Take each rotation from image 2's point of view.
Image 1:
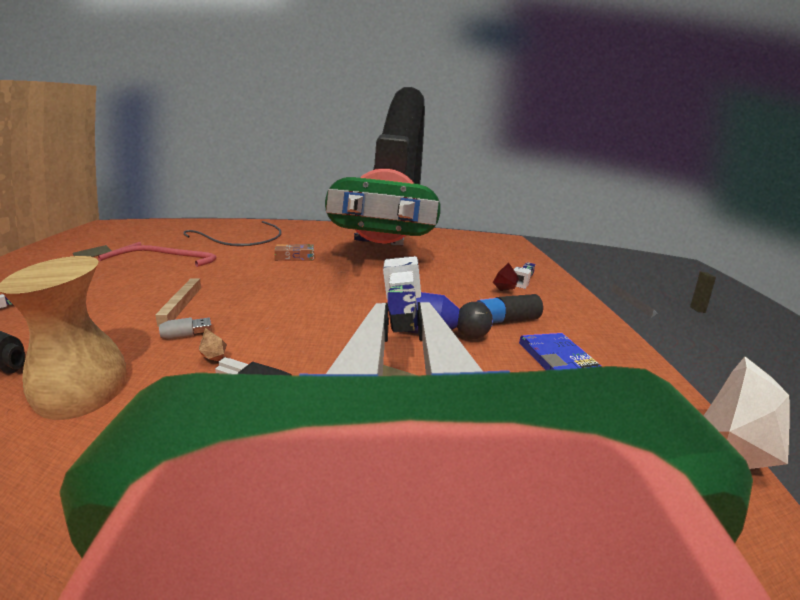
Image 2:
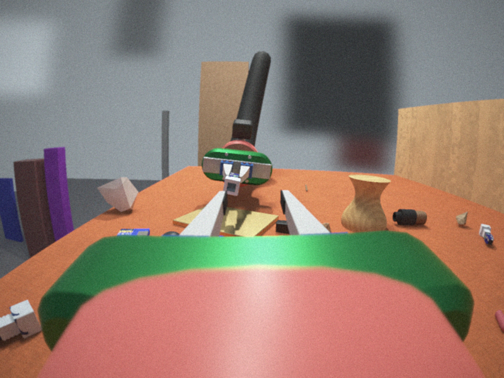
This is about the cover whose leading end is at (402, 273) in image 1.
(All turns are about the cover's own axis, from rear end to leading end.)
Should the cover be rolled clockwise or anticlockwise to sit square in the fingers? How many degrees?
5.3 degrees anticlockwise
